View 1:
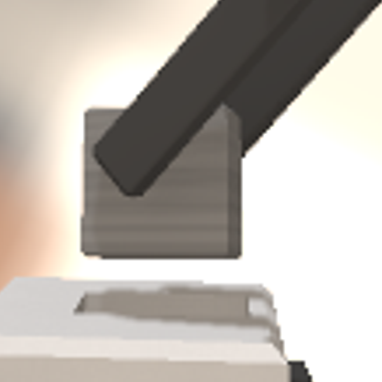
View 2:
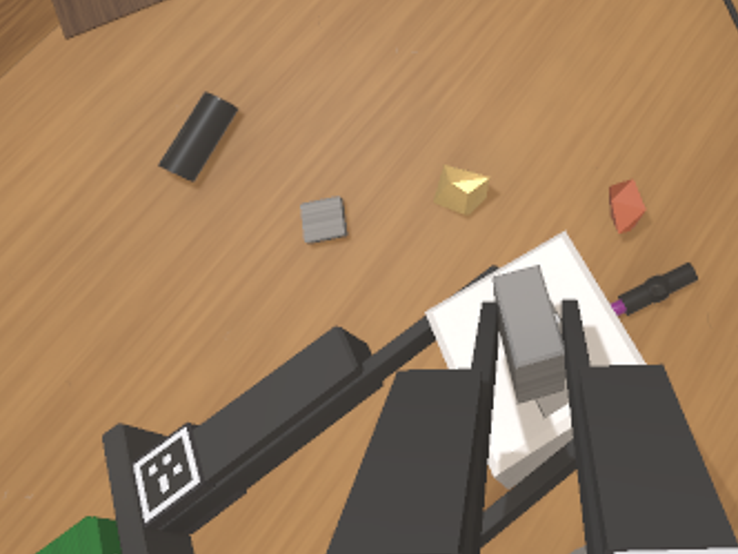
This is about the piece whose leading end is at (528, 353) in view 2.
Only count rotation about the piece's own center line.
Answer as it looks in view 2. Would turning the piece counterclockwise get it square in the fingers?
no
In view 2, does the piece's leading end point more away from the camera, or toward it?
away
